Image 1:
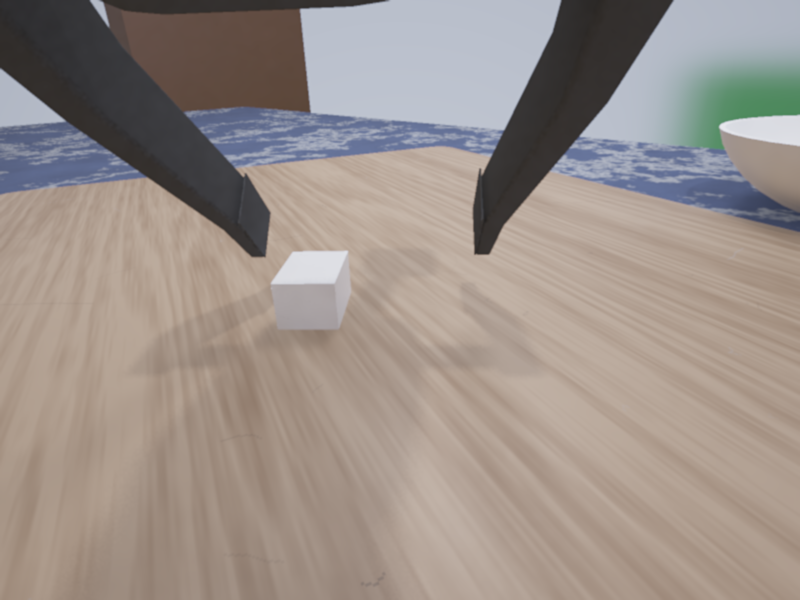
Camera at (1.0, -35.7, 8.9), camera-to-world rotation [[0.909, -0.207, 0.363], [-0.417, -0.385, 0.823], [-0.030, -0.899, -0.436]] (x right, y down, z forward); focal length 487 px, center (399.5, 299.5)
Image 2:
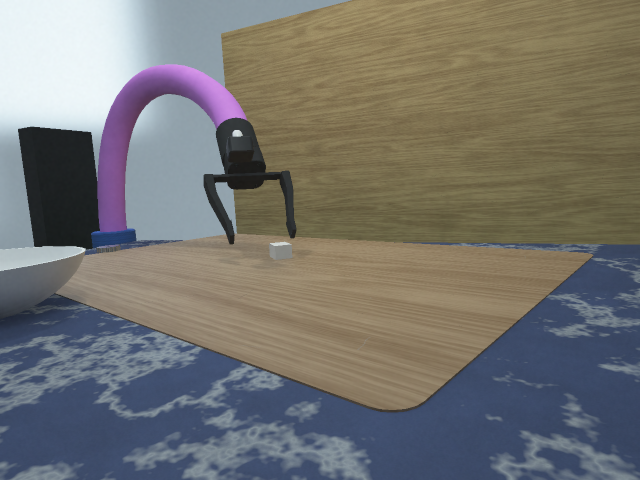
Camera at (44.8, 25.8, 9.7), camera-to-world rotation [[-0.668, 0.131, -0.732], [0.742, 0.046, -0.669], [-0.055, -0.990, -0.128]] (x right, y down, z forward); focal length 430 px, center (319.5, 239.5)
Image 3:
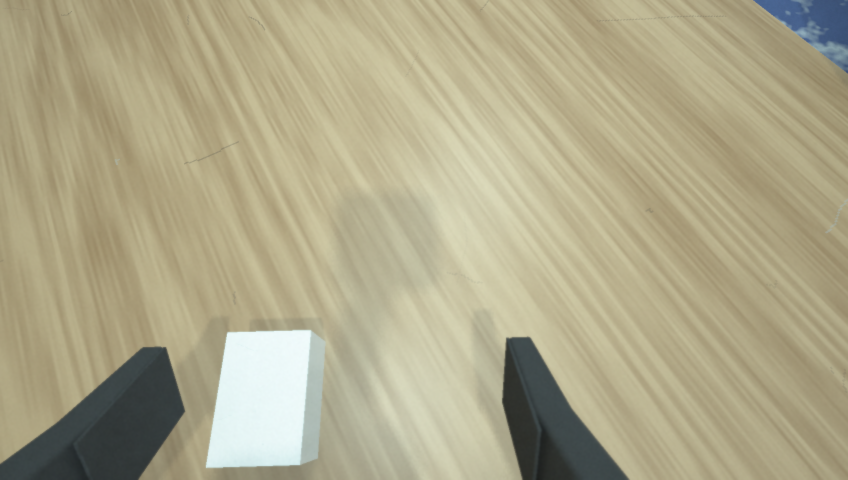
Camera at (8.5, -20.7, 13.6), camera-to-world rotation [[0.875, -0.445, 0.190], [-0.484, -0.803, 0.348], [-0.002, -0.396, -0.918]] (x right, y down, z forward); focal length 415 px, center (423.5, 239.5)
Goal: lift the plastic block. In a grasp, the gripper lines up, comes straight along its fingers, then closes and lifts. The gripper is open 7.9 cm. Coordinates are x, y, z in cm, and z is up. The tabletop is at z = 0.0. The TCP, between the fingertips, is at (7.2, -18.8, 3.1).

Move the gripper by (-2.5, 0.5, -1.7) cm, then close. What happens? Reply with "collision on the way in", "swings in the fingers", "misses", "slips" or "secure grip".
secure grip
